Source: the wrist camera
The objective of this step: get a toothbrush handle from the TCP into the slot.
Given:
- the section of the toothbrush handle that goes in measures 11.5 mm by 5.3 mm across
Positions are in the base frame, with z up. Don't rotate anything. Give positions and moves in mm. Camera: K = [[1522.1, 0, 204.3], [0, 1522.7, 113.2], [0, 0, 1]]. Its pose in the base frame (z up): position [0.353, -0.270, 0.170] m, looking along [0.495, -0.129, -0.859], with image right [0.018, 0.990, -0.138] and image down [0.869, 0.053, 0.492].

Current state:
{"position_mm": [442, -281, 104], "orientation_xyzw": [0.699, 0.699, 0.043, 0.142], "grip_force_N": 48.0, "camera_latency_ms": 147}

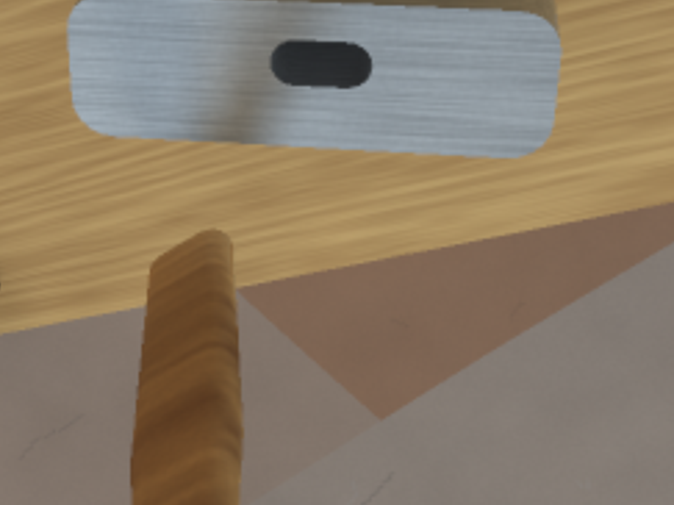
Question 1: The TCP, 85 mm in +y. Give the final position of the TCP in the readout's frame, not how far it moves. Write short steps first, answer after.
Now at [442, -281, 104]
Move by [0, 85, 0]
x: 442 + 0 = 442
y: -281 + 85 = -196
z: 104 + 0 = 104
Final answer: [442, -196, 104]
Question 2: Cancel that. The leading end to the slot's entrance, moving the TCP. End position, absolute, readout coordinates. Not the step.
[417, -265, 98]
